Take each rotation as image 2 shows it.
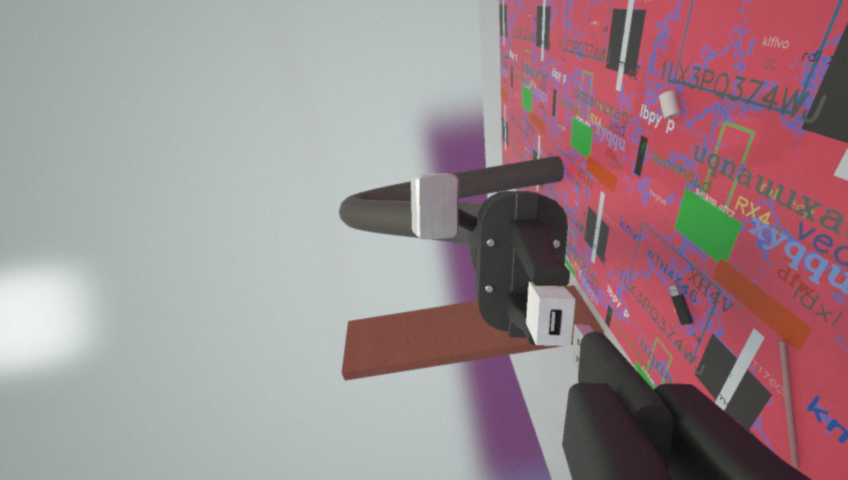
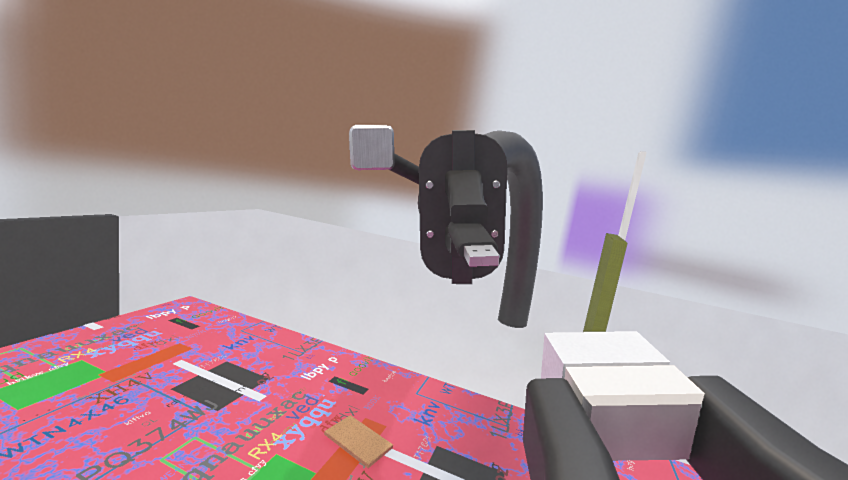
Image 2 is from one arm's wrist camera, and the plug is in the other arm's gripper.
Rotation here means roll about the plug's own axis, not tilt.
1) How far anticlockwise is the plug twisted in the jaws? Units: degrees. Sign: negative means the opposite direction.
0

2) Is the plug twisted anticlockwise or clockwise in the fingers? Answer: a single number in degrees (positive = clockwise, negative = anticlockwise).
0
